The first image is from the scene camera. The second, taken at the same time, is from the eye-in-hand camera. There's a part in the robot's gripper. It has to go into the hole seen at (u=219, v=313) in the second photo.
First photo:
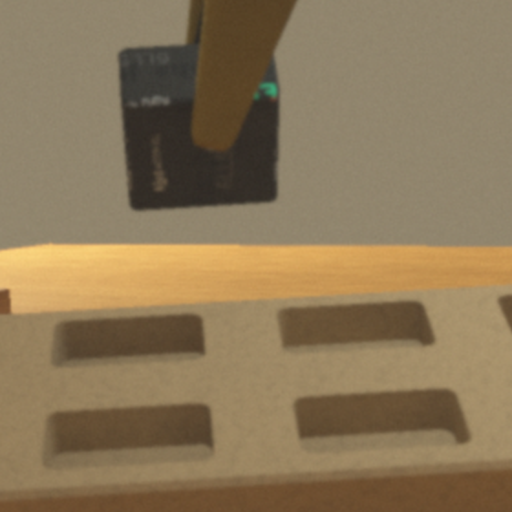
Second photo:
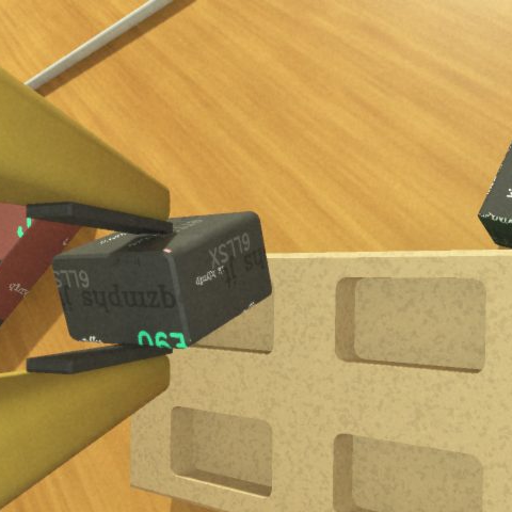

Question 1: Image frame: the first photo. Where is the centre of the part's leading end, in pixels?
(201, 179)

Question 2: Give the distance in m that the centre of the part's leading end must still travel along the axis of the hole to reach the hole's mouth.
0.0266 m

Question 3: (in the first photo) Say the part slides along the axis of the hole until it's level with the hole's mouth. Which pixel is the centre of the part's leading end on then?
(206, 303)

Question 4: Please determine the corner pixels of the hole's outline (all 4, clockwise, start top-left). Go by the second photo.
(172, 275), (274, 276), (273, 355), (171, 346)

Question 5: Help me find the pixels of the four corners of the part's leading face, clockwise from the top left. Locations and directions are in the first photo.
(129, 157), (267, 149), (275, 202), (132, 211)

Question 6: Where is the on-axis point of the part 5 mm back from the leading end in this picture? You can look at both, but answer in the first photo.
(200, 159)

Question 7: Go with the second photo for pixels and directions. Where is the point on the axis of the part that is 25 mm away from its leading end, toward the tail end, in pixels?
(117, 299)

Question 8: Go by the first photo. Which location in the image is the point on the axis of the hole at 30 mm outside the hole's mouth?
(116, 196)

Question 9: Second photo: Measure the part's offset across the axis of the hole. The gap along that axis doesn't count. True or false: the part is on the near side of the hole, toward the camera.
True

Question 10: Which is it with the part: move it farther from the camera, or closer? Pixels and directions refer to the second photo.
Move it farther from the camera, 15.8 mm.

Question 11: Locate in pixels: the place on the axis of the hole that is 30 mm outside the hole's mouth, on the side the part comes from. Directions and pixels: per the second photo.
(131, 318)

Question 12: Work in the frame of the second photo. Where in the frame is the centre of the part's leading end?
(205, 256)

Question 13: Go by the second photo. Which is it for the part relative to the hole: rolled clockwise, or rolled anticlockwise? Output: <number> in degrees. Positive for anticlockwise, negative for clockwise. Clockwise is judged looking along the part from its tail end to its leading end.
1

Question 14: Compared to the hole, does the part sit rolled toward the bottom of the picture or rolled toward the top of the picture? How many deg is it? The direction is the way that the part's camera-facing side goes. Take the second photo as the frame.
up, 1°

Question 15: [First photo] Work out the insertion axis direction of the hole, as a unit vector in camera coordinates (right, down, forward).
[0.04, 0.86, 0.51]

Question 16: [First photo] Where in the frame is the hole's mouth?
(128, 339)

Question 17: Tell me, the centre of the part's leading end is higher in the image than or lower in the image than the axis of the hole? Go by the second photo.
higher

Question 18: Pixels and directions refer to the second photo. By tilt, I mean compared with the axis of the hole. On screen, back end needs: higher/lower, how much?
Higher, 18°

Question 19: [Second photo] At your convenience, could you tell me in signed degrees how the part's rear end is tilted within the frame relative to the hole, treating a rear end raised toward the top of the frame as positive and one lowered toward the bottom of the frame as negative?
-18°

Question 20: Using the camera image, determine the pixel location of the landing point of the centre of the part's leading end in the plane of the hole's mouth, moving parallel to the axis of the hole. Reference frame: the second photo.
(279, 259)

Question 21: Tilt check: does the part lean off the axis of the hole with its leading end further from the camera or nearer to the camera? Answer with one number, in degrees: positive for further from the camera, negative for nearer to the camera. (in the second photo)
0

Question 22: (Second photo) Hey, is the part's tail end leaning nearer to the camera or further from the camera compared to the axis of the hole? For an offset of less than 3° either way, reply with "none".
none

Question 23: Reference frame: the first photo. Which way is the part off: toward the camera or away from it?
Away from the camera, 12.2 mm.
